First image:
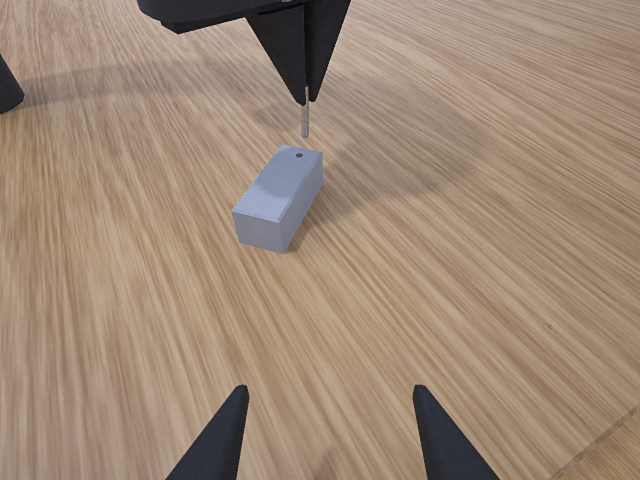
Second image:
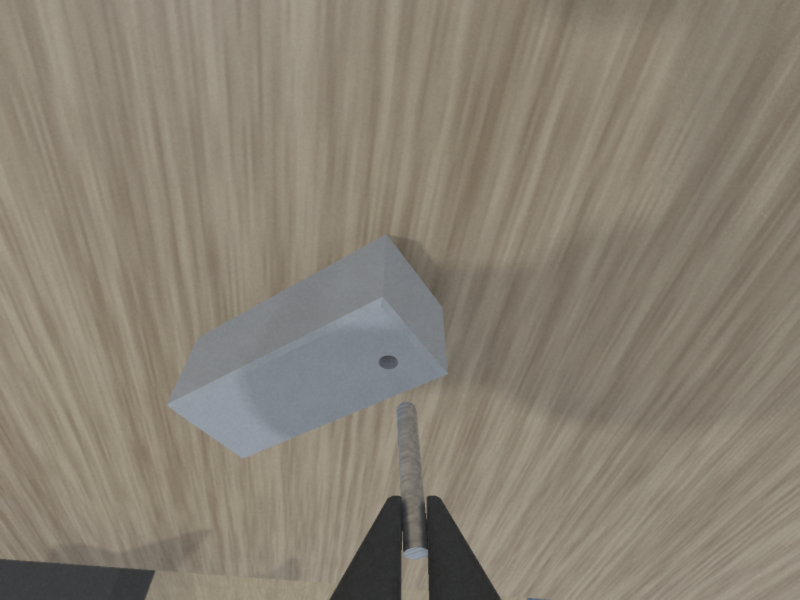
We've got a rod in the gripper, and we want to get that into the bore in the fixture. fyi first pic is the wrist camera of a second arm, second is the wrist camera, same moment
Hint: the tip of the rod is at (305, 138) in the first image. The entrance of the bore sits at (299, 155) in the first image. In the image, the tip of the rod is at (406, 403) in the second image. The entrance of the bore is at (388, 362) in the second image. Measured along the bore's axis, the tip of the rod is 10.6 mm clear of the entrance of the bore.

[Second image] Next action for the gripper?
Swing the rod's rear end 3° left, pivoting on its tip. Move the rod 4 mm left and 1 mm closer to the camera. Then push it straight in.
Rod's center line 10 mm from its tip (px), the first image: (305, 121)
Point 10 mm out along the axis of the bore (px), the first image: (298, 140)
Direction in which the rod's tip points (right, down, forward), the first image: [-0.02, 0.71, 0.71]
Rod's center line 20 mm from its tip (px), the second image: (412, 493)
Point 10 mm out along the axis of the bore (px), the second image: (386, 397)
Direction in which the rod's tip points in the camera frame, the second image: [-0.04, -0.63, 0.78]
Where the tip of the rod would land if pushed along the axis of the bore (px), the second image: (406, 366)
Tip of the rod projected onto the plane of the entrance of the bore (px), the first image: (305, 153)
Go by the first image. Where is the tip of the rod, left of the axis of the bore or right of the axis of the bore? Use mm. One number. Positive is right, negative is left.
4
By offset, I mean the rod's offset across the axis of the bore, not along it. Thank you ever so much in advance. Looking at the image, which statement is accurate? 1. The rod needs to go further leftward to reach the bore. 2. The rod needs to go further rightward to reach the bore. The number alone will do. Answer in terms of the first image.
1
